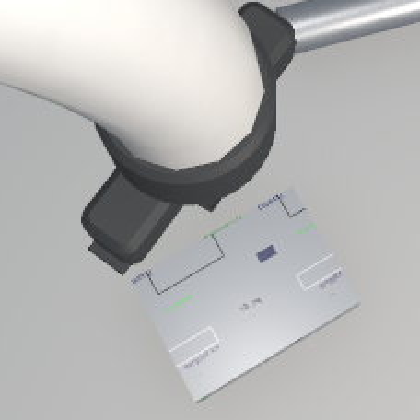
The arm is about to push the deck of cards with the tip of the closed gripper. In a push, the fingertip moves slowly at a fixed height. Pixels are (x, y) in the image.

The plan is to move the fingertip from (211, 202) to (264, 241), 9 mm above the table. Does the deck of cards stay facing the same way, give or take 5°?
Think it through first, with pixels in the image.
In the image, it goes mostly right.
The center of mass is at (245, 293).
The push's line passes above the center of mass.
Pushing right, above the center of mass, turns it clockwise.
Answer: No.
